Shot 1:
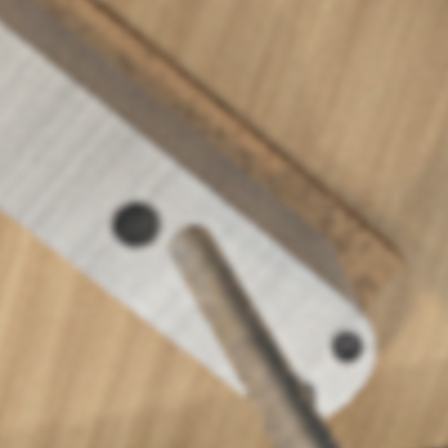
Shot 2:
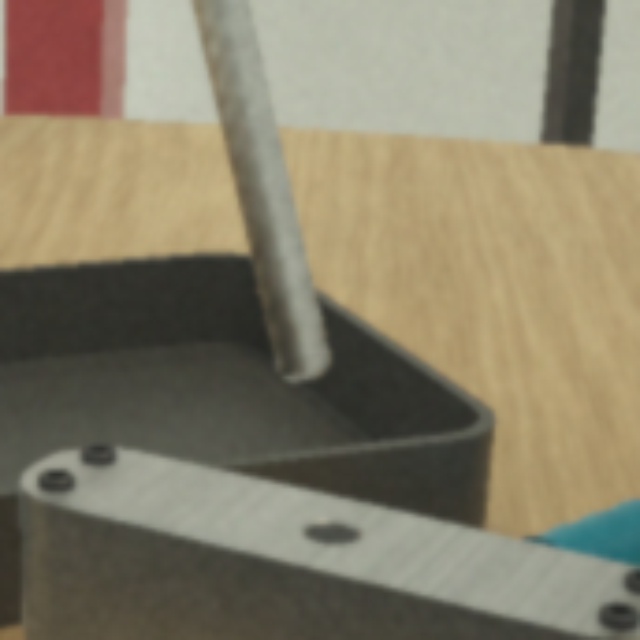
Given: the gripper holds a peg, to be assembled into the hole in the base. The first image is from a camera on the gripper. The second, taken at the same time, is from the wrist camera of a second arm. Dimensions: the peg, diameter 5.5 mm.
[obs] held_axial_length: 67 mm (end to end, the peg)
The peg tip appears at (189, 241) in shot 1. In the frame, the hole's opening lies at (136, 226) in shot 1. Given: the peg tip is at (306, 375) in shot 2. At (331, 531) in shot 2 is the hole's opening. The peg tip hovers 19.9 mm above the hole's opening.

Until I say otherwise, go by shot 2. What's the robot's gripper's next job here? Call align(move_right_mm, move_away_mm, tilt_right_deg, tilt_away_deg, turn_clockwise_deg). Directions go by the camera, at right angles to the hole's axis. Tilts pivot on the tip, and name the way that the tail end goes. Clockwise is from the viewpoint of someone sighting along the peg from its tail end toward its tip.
align(3.6, 6.2, 16, -7, 0)
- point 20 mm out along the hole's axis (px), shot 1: (143, 282)
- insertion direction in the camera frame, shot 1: [-0.06, -0.40, 0.91]
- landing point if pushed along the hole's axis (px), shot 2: (296, 553)
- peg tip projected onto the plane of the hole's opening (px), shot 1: (177, 188)
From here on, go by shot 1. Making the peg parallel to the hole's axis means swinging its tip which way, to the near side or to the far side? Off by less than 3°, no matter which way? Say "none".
far side
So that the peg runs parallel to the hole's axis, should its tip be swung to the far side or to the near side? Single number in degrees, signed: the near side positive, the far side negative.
-14
